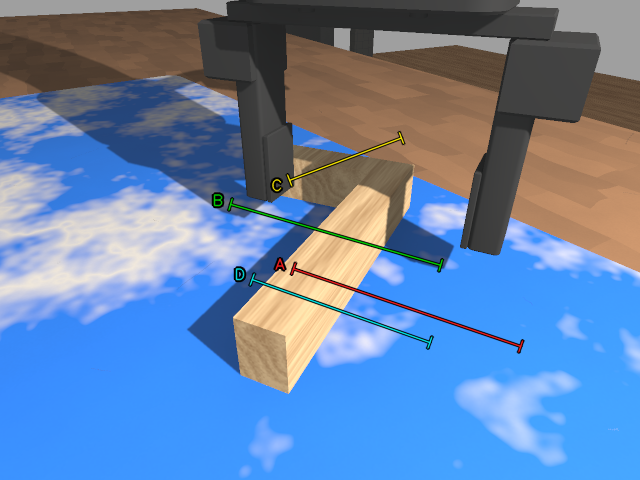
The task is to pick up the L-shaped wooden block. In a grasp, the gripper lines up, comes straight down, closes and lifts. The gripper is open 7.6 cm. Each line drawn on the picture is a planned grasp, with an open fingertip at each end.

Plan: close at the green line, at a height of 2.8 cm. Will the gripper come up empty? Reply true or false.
true
